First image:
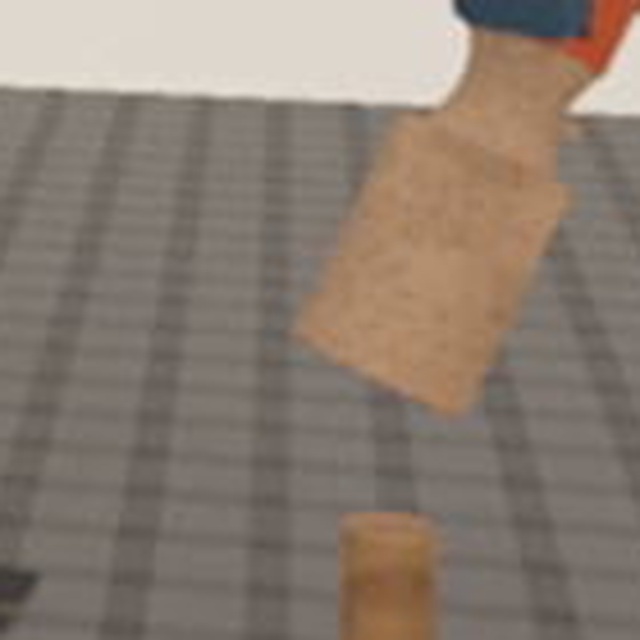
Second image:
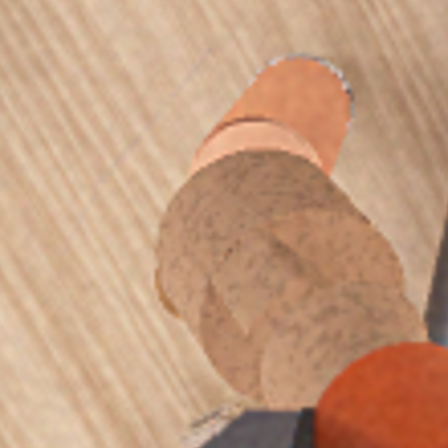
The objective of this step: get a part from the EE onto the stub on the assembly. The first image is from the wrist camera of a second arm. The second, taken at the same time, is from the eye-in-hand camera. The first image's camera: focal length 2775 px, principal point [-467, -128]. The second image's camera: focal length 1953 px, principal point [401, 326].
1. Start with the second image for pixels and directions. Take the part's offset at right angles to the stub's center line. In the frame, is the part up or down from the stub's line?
It's up from the line in the frame.

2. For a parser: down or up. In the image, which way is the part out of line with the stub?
up

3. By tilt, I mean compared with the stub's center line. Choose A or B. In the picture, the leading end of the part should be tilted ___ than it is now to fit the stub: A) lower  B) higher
A

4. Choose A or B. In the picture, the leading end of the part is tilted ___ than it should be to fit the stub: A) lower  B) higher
B

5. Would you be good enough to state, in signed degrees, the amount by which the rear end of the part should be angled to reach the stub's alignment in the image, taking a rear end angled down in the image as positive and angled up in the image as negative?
-12°

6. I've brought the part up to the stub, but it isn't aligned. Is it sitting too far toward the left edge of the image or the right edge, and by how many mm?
The right edge, 6.2 mm

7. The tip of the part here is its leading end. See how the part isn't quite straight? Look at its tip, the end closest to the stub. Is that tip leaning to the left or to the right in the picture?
Left

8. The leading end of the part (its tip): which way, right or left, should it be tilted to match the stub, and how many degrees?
Right, 22°
